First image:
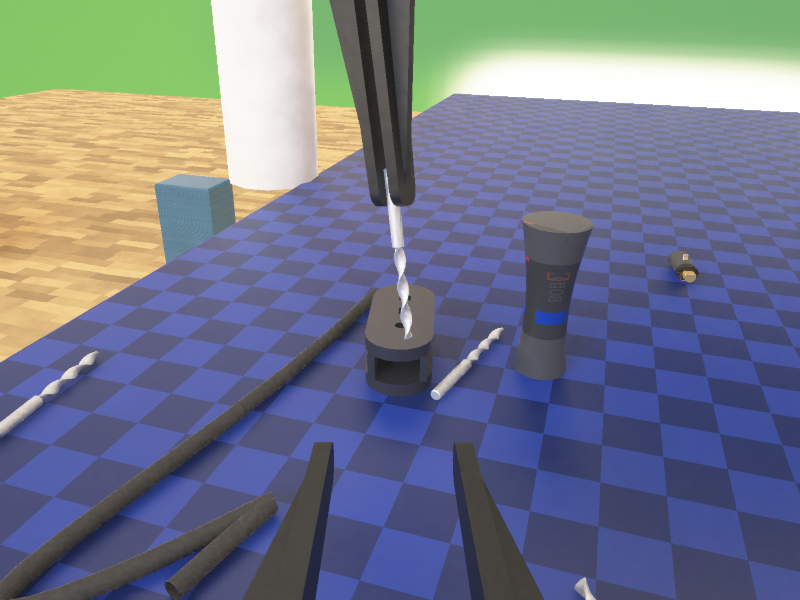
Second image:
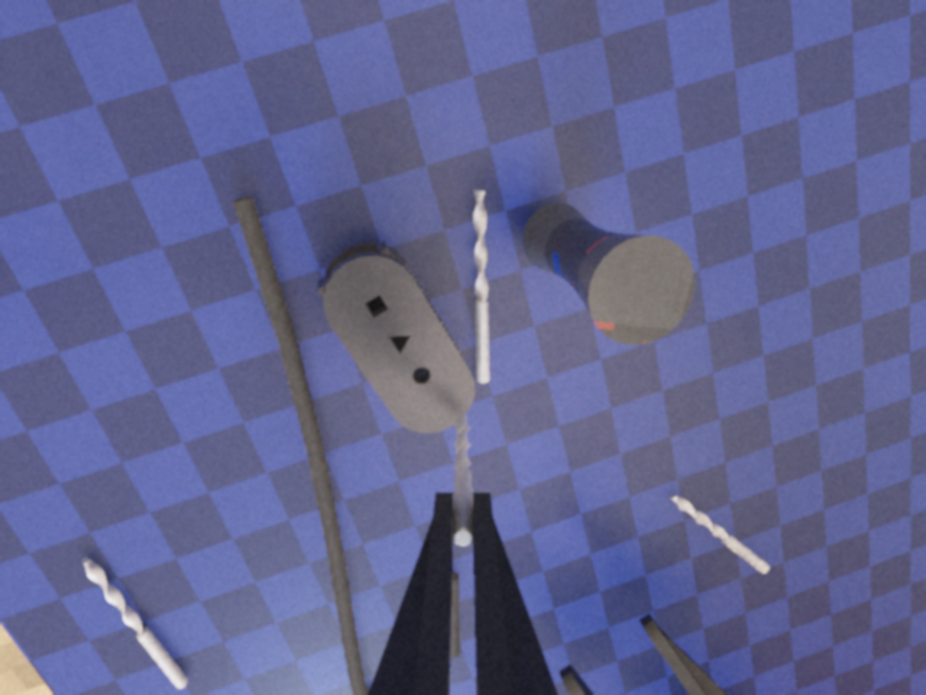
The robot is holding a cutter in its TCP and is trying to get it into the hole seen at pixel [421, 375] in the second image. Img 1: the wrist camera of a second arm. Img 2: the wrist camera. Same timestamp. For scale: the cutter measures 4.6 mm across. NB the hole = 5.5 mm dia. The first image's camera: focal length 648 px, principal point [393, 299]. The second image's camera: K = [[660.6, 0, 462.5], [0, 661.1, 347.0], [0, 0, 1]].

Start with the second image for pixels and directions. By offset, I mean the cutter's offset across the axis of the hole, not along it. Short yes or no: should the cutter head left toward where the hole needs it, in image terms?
Yes
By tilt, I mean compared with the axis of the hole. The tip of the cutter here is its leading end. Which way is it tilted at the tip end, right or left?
right
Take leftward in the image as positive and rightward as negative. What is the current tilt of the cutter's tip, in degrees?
-9.0°
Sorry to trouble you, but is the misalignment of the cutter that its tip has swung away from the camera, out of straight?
Yes
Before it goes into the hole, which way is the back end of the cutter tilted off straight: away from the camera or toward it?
The back end is tilted 6.9° toward the camera.
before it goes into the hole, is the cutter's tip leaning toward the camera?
no
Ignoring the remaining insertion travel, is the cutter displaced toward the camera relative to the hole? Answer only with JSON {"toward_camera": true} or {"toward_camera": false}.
{"toward_camera": false}
